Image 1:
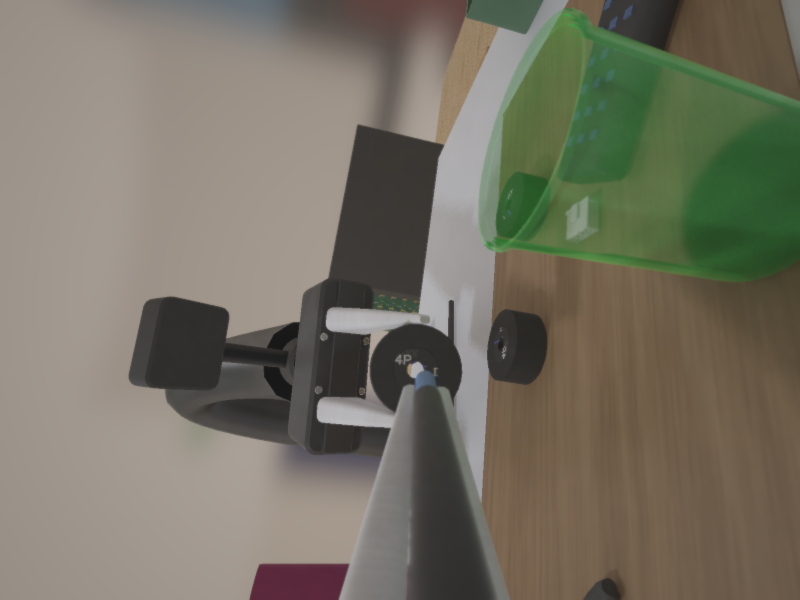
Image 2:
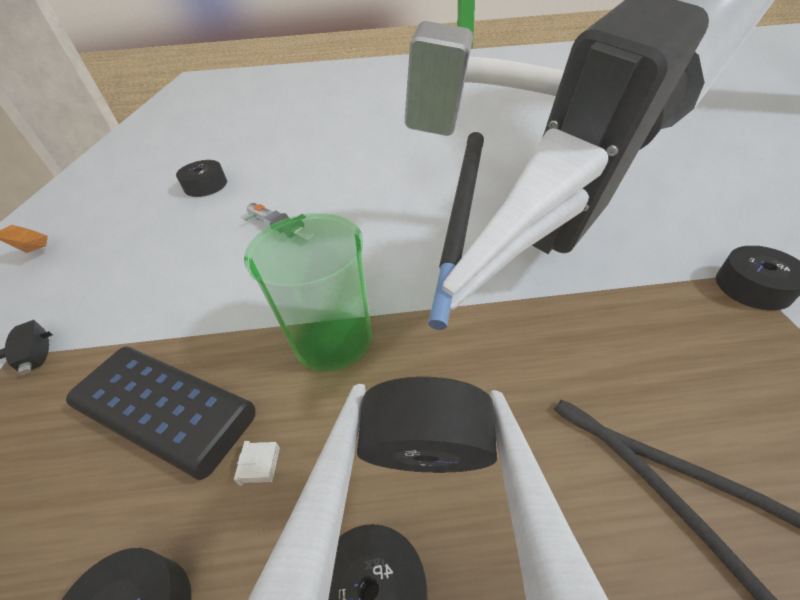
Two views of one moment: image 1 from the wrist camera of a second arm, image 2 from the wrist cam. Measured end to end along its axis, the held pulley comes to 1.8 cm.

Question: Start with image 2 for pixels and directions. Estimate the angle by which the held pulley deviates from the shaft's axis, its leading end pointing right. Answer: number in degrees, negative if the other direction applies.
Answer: -9.7

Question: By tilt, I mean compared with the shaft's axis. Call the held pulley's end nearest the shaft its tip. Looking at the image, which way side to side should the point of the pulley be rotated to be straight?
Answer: Right

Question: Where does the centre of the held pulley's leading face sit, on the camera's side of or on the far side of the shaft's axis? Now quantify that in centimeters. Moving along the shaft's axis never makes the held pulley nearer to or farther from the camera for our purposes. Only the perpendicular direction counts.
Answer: 0.3 cm to the camera's side

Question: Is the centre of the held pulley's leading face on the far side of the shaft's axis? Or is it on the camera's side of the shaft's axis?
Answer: camera's side
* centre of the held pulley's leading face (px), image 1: (415, 369)
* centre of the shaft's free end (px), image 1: (425, 380)
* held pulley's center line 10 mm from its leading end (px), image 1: (415, 369)
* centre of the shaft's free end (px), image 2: (437, 325)
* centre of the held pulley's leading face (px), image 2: (427, 401)
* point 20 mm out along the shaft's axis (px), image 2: (427, 373)
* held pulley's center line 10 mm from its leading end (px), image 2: (426, 432)
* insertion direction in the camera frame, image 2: [0.22, -0.81, 0.54]
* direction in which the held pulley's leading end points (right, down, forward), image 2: [0.05, -0.83, 0.55]
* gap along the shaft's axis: 3.1 cm
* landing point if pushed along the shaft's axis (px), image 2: (443, 321)
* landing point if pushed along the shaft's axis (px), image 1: (415, 384)
